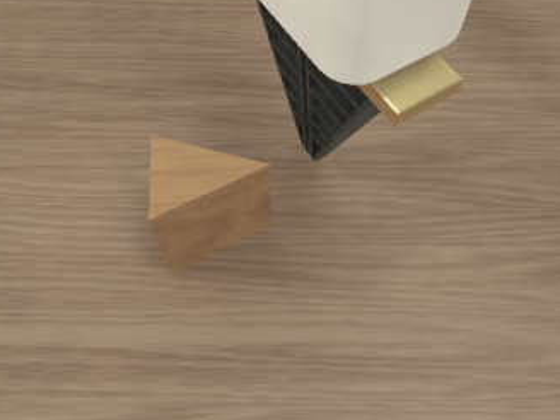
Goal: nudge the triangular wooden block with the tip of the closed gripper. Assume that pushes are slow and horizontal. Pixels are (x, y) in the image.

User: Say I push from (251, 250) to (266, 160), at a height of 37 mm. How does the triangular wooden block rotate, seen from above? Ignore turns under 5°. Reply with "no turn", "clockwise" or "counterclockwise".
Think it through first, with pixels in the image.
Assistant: In the image, it goes mostly up.
The center of mass is at (197, 203). Projected to the push's height, it's at (192, 180).
The push's line passes right of the center of mass.
Pushing up, right of the center of mass, turns it counterclockwise.
Answer: counterclockwise
